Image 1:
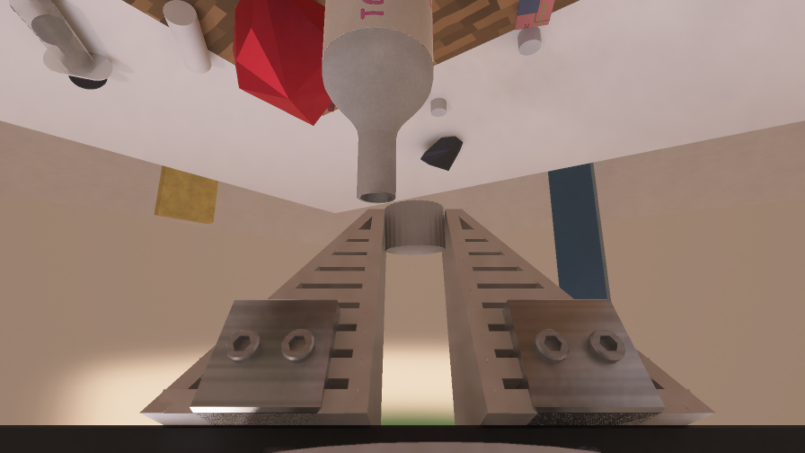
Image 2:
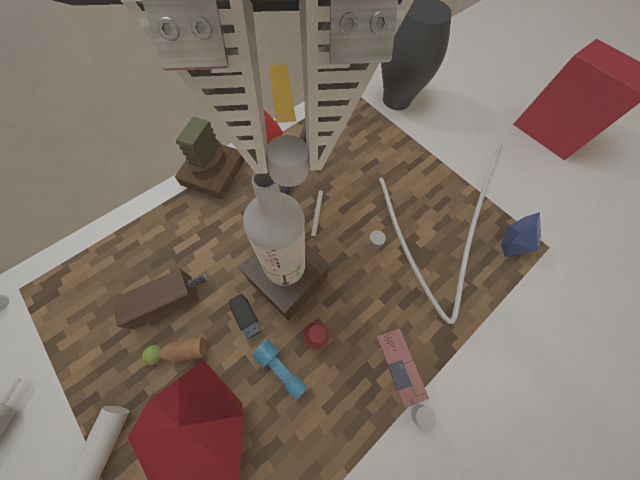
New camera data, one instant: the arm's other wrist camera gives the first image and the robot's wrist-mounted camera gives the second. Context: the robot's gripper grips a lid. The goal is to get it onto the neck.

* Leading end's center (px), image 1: [413, 209]
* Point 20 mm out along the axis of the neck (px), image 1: [375, 270]
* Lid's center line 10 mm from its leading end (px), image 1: [415, 245]
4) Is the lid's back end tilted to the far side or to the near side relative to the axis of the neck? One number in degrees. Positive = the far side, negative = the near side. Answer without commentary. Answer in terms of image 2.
2
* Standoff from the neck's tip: 3 mm
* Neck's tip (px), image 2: [264, 178]
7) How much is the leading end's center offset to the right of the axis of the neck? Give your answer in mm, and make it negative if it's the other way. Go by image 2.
10
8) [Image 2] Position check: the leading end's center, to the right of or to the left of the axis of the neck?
Right
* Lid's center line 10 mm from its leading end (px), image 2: [287, 153]
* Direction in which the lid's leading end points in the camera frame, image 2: [-0.04, 0.42, 0.91]
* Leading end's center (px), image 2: [288, 170]
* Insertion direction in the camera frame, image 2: [-0.02, 0.39, 0.92]
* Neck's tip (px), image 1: [376, 198]
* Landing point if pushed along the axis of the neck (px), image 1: [413, 197]
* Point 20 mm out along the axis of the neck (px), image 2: [256, 143]
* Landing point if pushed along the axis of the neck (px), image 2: [289, 175]
